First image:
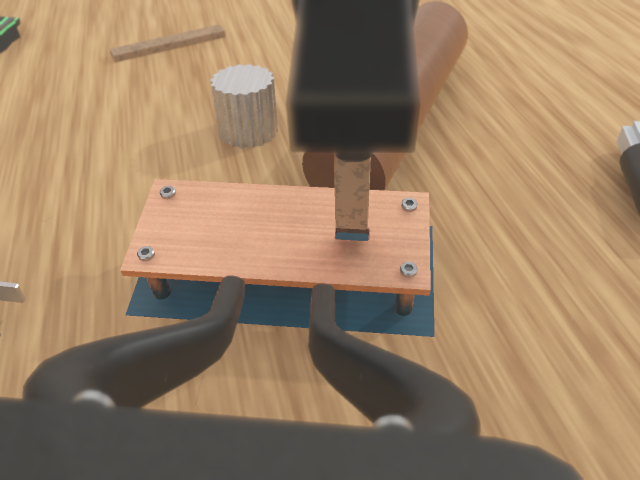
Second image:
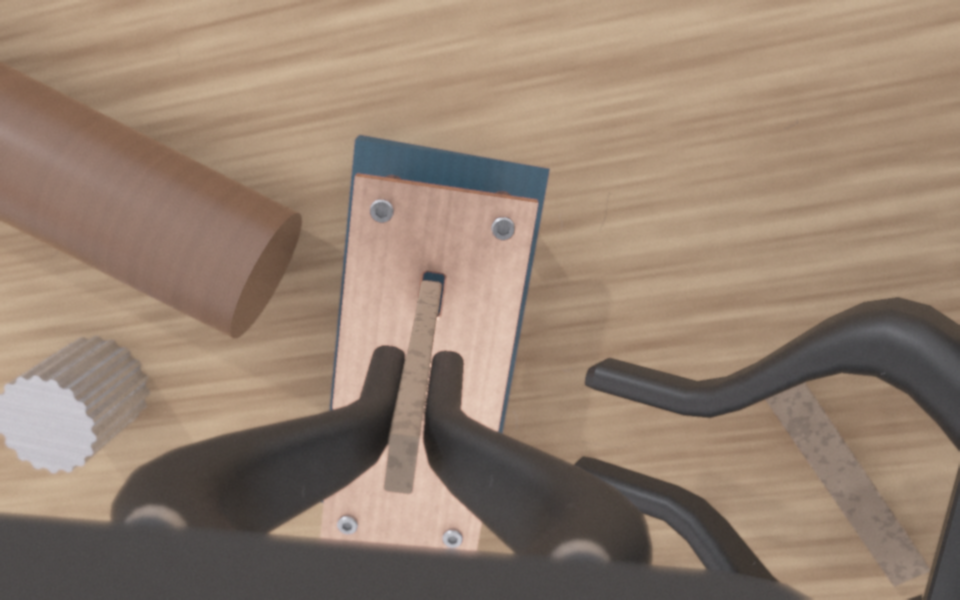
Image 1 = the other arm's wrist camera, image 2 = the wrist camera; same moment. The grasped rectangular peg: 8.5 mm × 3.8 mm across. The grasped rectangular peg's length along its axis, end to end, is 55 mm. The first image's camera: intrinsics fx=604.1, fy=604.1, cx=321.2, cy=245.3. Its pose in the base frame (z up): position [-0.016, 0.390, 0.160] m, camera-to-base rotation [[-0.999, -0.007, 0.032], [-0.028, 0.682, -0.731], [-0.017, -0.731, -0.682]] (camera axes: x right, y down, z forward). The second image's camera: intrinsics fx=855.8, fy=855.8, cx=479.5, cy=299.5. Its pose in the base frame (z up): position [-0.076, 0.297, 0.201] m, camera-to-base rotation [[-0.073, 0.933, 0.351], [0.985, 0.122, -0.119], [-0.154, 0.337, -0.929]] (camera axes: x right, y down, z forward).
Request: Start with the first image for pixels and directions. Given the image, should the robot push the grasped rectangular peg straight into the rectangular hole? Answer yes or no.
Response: Yes. It's lined up and straight, so push it straight in.

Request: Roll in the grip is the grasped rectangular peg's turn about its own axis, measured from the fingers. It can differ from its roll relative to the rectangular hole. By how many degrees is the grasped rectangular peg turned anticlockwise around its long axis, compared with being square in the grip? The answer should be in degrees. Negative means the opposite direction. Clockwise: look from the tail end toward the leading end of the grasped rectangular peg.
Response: -3.2
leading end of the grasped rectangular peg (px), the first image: (351, 223)
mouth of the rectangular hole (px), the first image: (351, 233)
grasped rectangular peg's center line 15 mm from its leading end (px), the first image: (352, 183)
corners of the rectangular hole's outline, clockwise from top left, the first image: (335, 226), (369, 228), (368, 240), (334, 238)
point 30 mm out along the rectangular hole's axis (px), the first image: (352, 149)
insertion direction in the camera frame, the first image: [0.03, 0.62, 0.78]
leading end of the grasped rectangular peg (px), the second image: (428, 303)
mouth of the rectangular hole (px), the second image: (431, 295)
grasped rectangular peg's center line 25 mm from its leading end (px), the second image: (419, 360)
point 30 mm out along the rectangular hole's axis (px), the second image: (419, 363)
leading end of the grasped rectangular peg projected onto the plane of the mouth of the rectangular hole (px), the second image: (430, 295)
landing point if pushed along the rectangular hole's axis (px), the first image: (351, 232)
